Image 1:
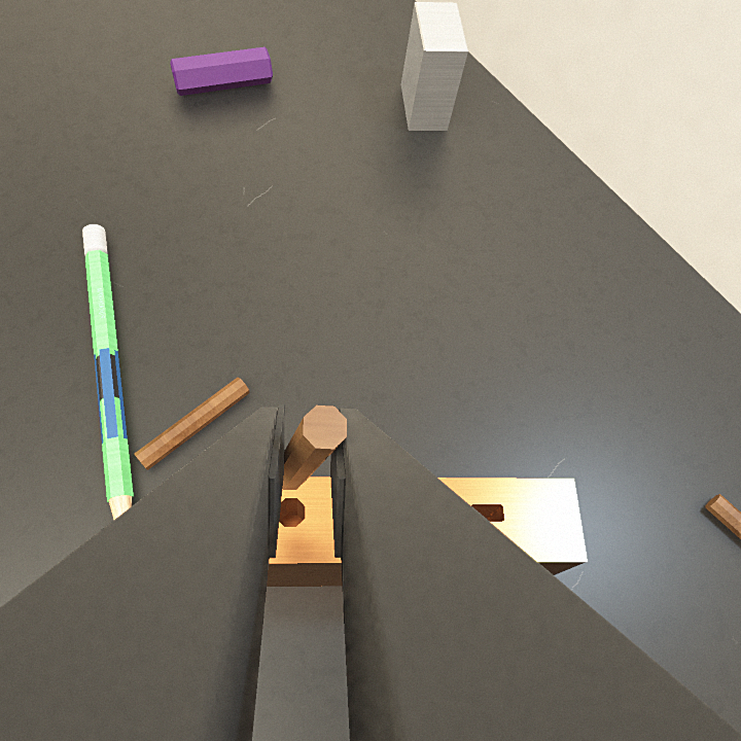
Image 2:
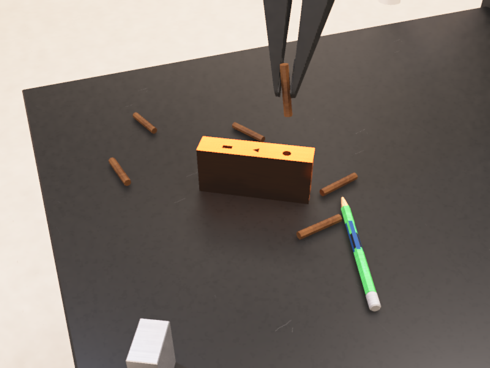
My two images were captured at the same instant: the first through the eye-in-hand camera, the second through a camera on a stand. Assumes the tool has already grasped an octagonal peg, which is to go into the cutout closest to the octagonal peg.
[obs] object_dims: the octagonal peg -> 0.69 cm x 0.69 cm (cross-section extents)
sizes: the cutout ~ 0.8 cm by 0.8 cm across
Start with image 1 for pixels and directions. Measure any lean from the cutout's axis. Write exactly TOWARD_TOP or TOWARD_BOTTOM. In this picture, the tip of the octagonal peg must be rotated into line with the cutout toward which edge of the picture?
TOWARD_BOTTOM
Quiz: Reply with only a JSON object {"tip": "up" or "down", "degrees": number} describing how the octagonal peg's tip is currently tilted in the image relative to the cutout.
{"tip": "up", "degrees": 7}
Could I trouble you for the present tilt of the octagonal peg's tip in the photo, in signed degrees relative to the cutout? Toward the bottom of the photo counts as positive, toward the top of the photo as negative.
-7°
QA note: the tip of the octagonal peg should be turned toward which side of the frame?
Right
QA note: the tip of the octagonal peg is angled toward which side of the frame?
Left
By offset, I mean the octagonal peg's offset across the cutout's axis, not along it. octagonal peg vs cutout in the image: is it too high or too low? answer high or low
low
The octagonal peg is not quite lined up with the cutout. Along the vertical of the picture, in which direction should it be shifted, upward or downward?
Upward
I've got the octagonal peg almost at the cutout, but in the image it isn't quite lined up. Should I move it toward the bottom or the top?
top
